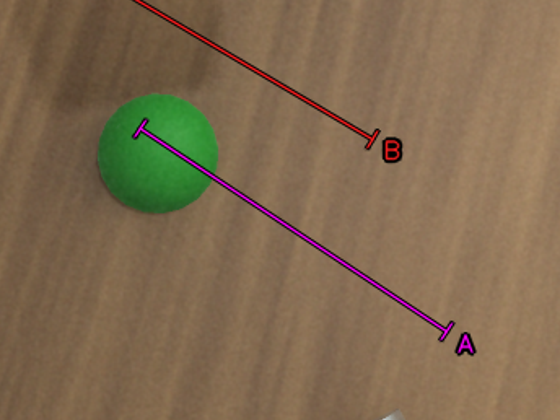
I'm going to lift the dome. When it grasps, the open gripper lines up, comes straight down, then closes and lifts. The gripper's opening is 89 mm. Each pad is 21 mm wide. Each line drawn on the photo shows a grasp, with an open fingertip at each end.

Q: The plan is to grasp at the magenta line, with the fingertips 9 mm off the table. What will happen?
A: A finger hits the dome on the way in.
